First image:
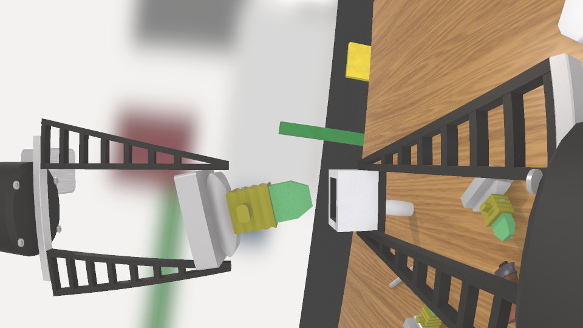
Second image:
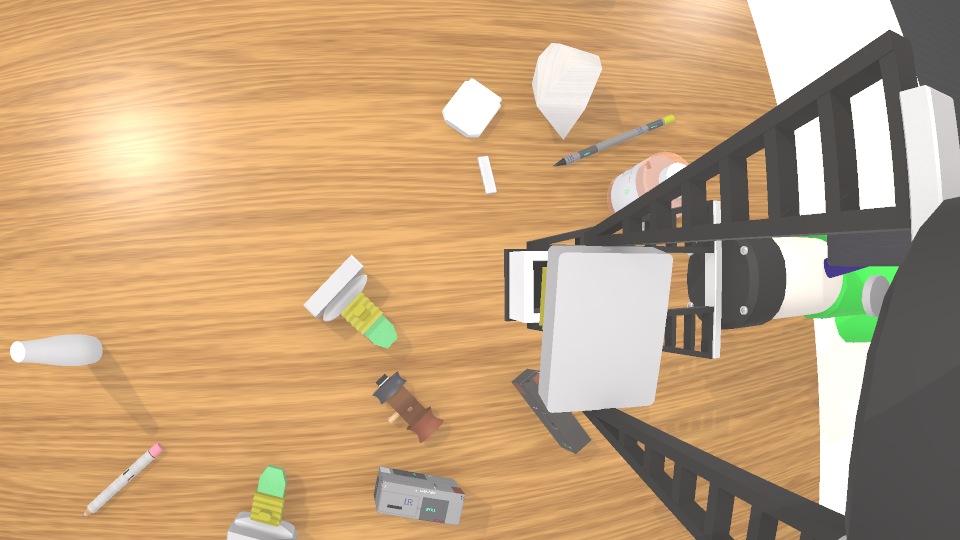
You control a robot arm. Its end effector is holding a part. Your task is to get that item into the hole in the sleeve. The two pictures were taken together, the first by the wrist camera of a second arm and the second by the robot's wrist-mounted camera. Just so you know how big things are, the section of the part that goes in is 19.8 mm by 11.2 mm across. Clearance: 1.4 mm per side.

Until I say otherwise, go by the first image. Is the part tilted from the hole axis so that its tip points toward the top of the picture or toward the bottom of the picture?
up

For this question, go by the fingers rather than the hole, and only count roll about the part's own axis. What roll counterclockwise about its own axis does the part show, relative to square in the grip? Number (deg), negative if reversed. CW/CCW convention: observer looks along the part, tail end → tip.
-1

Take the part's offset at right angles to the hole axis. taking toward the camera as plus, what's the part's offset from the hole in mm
-2 mm

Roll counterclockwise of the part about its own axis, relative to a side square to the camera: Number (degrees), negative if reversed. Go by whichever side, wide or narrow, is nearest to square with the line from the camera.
-7

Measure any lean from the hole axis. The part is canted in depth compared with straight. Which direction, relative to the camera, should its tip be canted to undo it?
Away from the camera

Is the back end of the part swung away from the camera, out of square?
Yes

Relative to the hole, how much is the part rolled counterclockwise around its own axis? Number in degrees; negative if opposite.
0
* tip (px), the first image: (310, 195)
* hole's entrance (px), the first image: (333, 199)
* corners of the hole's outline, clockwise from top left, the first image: (330, 177), (336, 179), (335, 222), (330, 217)
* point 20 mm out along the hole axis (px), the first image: (296, 199)
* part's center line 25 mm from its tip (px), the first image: (265, 204)
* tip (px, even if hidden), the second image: (554, 283)
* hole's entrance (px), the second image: (548, 286)
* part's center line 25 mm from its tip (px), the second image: (571, 299)
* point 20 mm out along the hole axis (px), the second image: (566, 288)
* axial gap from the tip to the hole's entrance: 12 mm
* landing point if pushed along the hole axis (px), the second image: (544, 282)
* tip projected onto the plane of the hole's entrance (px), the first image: (332, 195)
